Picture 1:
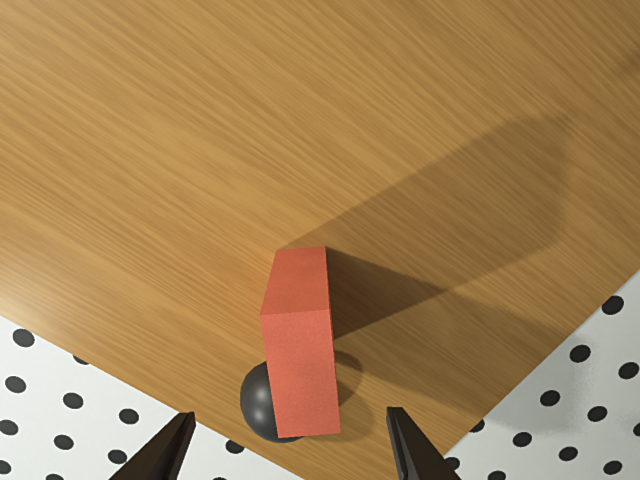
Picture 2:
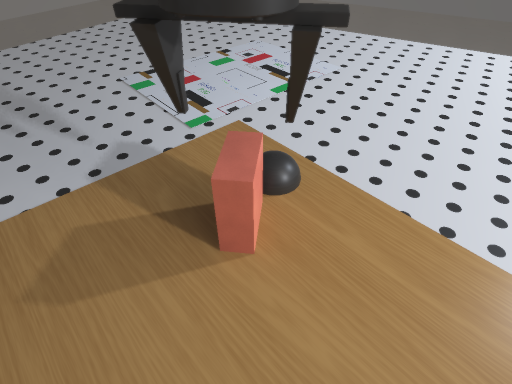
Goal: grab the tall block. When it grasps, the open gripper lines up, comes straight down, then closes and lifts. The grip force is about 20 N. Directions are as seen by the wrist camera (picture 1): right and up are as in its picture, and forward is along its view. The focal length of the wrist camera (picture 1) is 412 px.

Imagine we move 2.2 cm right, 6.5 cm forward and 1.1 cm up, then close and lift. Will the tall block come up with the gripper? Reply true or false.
false
